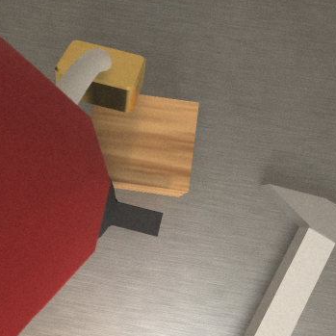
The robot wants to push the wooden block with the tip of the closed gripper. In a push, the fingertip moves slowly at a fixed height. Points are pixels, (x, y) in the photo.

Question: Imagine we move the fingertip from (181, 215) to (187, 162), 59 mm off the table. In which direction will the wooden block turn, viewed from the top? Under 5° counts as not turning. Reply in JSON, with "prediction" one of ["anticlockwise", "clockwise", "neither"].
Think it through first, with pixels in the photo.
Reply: In the photo, it goes mostly up.
The center of mass is at (141, 148).
The push's line passes right of the center of mass.
Pushing up, right of the center of mass, turns it counterclockwise.
Answer: {"prediction": "anticlockwise"}
